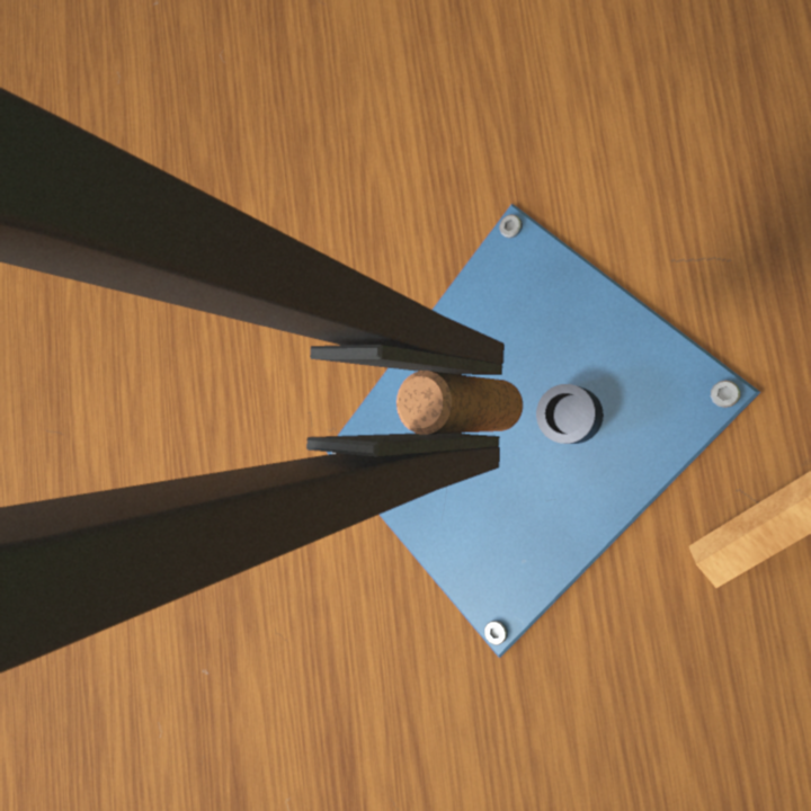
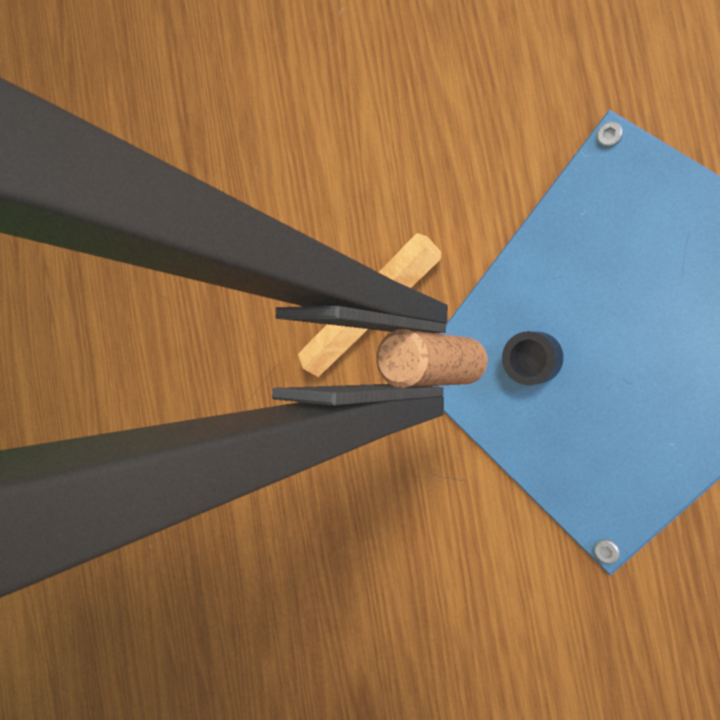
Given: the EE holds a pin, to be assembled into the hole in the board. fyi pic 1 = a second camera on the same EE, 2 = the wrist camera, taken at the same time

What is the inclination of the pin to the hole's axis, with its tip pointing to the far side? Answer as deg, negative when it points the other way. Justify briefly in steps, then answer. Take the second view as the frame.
If it were straight, the pin would be seen about 23° from end-on
It's seen about 22° from end-on
Its tail end leans 23 - 22 = 1° to the near side, so its tip points to the far side
Final answer: 1
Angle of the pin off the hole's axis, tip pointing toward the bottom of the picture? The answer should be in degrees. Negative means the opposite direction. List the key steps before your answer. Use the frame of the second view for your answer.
Tip at [466, 360]
30 mm back along its center line: [406, 358]
If it were straight, that would be at [404, 365]
The difference has a component of 7.0 px toward the top of the picture
At about 5.23 px/mm, that's 7.0 / 5.23 = 1.3 mm
Its tail end leans asin(1.3 / 30) = 2° that way, so its tip points toward the bottom of the picture
Final answer: 2
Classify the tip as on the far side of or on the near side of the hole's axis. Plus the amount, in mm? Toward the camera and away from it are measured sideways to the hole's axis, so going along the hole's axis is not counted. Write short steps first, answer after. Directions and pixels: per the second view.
The second view: tip at [466, 360], hole at [528, 358]
The first view: tip at [500, 405], hole at [564, 413]
Let g be the gap along the axis, d the offset away from the second view's camera, and s the offset downward in the second view
s ≈ -0.7 mm
In the second view it looks 13.8 mm out along the axis: 0.3 g + 0.95 d + 0.01 s = 13.8
In the first view it looks 13.3 mm out along the axis: 0.31 g - 0.93 d + 0.22 s = 13.3
Solving: g = 44.7 mm, d = 0.4 mm
Final answer: 0.4 mm to the far side
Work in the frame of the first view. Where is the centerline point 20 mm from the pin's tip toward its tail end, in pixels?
[456, 403]
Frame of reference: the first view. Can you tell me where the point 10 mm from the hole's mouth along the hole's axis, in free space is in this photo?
[552, 411]
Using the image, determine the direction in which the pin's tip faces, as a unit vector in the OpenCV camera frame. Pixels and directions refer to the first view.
[0.53, 0.02, 0.85]
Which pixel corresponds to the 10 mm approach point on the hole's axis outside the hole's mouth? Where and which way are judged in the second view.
[517, 359]
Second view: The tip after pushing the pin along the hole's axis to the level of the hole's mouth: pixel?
[526, 356]
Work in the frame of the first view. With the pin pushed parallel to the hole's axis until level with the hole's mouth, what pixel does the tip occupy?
[566, 415]
